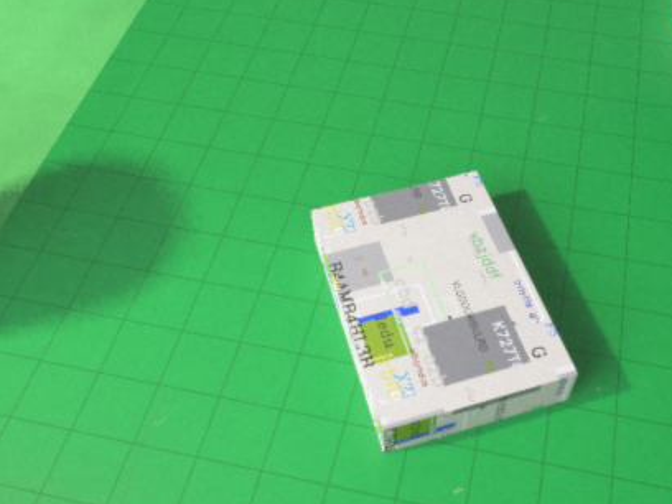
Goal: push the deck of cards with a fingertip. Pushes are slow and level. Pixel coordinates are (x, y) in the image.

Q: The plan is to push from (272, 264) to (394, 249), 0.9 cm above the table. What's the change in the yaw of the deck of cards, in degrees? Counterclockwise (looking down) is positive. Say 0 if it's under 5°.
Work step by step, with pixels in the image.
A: In the image, it goes mostly right.
The center of mass is at (434, 300).
The push's line passes above the center of mass.
Pushing right, above the center of mass, turns it clockwise.
Answer: -26
